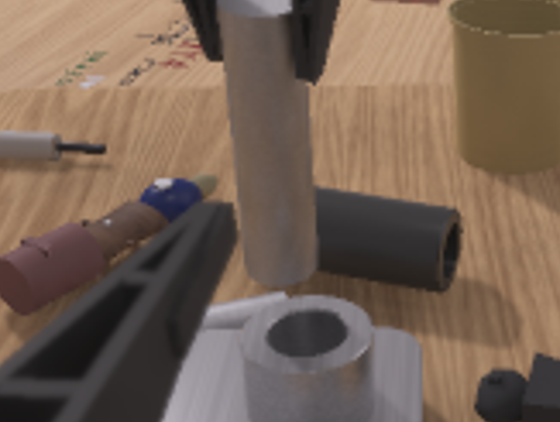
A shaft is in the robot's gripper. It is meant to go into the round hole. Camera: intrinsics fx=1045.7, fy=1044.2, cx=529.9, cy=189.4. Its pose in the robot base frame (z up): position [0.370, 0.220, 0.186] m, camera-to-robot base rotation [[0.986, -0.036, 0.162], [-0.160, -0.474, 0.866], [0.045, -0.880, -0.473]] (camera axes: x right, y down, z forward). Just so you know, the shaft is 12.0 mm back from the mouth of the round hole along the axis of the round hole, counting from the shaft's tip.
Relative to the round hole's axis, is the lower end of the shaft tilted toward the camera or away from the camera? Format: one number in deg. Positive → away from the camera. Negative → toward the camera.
5
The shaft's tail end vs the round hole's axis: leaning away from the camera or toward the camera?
toward
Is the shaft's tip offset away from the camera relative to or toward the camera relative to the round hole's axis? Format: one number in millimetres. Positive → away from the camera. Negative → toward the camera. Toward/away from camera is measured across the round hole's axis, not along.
11.2
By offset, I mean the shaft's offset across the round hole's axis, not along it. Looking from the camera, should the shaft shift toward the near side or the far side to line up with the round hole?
Near side
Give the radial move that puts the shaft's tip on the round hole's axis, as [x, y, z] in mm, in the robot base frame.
[5.4, -10.8, 0.0]
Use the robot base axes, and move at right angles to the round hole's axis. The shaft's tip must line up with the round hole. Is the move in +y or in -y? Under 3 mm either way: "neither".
-y
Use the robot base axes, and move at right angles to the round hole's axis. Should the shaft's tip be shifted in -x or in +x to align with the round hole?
+x
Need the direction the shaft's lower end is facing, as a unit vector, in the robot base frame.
[-0.01, 0.08, -1.00]
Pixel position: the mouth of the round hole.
[307, 331]
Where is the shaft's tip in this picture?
[281, 264]
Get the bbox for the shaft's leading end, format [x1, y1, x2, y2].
[245, 243, 318, 286]
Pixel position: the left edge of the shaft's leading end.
[245, 267]
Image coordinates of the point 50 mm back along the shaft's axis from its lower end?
[266, 72]
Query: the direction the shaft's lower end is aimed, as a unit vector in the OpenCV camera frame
[-0.06, 0.84, 0.54]
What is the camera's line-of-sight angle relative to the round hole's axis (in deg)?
54 deg
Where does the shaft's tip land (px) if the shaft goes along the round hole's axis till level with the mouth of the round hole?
[285, 306]
